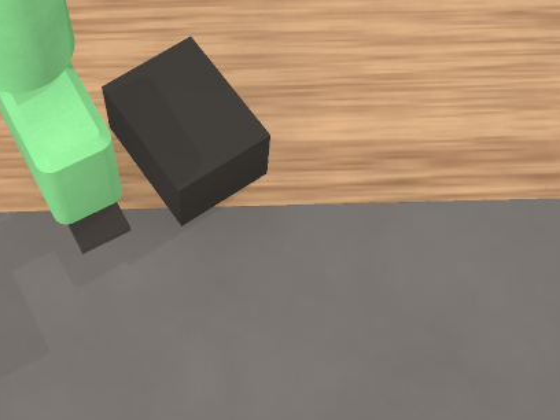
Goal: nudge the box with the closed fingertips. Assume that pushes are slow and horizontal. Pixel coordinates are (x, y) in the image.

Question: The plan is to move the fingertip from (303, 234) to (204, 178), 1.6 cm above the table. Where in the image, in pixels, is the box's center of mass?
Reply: (186, 131)

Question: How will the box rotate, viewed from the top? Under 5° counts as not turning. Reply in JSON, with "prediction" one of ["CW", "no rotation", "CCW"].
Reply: {"prediction": "CW"}
